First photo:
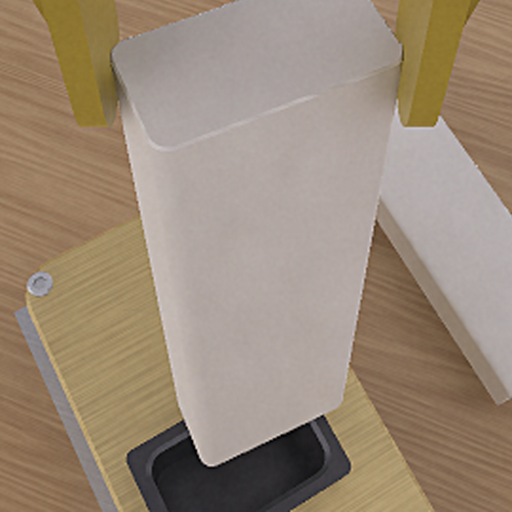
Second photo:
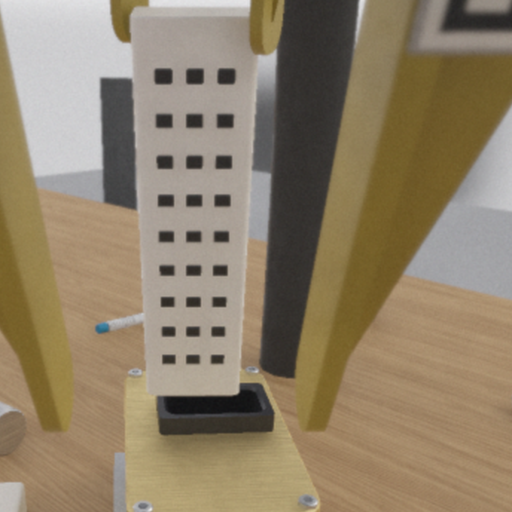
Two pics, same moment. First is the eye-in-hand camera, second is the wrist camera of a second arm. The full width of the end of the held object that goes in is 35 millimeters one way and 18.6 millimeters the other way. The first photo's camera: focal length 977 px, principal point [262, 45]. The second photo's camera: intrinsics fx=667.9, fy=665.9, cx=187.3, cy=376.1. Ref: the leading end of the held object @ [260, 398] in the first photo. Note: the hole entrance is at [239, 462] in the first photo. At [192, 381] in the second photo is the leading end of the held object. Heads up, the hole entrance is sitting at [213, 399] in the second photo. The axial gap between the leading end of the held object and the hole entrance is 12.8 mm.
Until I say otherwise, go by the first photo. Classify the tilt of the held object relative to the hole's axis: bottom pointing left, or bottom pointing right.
Right
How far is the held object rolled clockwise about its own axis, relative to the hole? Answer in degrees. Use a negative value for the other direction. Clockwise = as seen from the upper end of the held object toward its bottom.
5
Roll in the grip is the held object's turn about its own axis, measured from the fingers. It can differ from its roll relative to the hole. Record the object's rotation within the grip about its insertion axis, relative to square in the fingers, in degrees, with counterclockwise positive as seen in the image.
+25°
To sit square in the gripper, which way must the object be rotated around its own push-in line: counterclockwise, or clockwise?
It must be rotated clockwise, by 25 degrees.
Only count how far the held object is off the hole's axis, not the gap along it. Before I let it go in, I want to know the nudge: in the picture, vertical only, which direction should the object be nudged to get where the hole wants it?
Down
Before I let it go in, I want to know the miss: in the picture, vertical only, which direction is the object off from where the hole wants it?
Up
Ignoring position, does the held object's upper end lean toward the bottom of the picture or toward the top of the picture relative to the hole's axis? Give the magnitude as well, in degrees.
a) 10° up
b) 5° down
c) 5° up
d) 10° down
a
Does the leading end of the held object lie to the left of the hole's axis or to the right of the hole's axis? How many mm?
Right, 4.2 mm
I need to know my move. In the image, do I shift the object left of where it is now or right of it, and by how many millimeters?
Left of it, 4.2 mm
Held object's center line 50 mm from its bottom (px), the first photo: [259, 307]
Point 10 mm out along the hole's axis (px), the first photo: [240, 457]
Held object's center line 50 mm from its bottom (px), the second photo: [193, 265]
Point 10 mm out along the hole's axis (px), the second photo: [214, 377]
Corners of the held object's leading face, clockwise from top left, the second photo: [148, 367], [236, 367], [239, 395], [146, 395]
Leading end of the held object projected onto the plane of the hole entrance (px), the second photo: [191, 410]
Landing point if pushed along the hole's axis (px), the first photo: [257, 407]
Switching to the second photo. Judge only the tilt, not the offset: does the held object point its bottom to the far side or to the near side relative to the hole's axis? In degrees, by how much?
Far side, 11°
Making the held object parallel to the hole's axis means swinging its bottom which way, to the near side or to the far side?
Near side
